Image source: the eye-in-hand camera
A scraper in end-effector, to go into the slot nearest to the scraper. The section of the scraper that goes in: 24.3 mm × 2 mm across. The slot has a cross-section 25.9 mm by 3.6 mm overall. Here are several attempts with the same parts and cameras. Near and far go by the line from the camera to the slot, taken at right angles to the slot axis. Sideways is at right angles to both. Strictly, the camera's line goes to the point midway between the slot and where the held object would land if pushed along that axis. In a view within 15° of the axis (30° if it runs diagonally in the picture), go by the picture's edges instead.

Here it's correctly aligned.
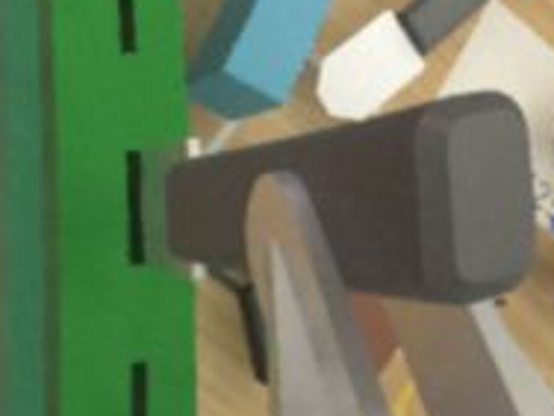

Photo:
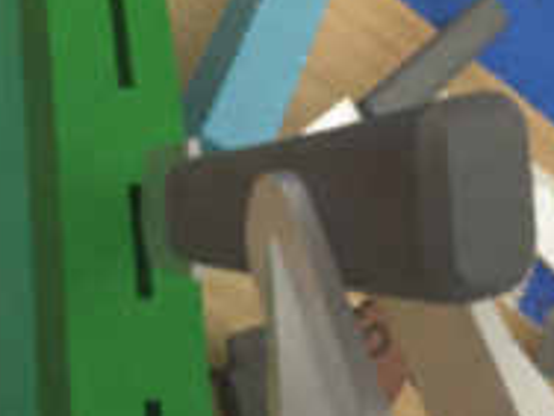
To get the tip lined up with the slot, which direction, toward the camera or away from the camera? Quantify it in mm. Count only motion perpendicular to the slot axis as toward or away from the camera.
Toward, 3 mm
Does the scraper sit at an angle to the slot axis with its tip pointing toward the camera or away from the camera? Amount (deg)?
Away, 11.7°
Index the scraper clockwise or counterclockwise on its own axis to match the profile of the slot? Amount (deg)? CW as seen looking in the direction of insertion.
Clockwise, 0.3°
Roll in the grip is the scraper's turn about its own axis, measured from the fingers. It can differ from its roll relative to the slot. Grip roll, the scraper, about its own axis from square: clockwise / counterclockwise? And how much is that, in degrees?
0.0°
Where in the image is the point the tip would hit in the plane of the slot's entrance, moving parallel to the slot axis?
(138, 212)
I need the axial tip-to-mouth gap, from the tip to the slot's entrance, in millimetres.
4 mm
